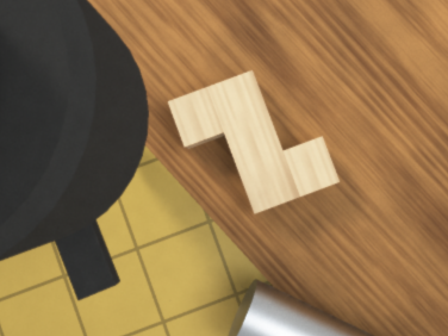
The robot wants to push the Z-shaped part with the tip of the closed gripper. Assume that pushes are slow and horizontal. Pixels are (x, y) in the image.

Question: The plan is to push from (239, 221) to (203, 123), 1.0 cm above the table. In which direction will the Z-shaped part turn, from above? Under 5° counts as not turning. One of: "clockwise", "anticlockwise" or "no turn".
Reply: clockwise
